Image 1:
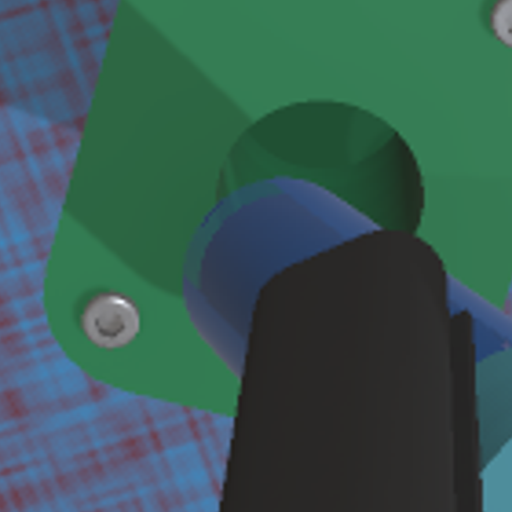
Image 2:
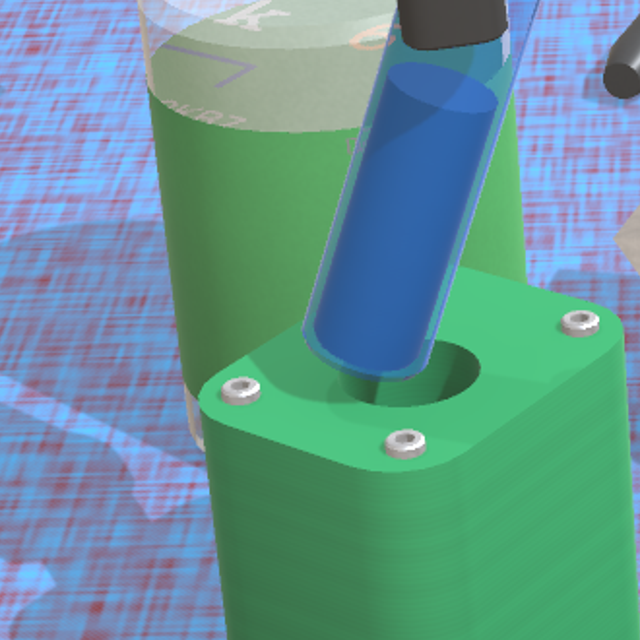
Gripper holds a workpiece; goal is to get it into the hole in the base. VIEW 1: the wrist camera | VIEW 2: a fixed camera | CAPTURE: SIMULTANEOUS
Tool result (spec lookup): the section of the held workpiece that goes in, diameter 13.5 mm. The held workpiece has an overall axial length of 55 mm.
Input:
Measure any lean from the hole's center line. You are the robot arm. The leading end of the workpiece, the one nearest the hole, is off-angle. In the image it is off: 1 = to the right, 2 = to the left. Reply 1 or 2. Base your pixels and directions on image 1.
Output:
2

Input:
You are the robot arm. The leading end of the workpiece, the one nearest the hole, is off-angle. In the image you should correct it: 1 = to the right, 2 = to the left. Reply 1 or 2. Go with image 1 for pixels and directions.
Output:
1

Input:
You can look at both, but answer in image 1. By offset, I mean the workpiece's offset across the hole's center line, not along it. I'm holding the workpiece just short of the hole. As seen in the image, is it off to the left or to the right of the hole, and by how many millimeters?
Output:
To the left, 3.2 mm

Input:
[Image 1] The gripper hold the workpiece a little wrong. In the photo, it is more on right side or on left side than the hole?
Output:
Left side

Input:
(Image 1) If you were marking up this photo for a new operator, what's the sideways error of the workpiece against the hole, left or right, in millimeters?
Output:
Left, 3.2 mm

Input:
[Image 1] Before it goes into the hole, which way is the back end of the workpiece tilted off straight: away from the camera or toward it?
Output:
The back end is tilted 10° toward the camera.

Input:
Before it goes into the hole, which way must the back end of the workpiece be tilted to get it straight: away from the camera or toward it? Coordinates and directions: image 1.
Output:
The back end must be tilted 10° away from the camera.

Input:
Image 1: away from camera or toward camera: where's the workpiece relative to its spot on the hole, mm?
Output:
away from camera, 3.9 mm

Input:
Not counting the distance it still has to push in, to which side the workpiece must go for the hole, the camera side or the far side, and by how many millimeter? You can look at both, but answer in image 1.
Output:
To the camera side, 3.9 mm.

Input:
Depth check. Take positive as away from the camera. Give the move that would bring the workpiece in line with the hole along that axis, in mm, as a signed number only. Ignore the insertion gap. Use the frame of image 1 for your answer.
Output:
-3.9
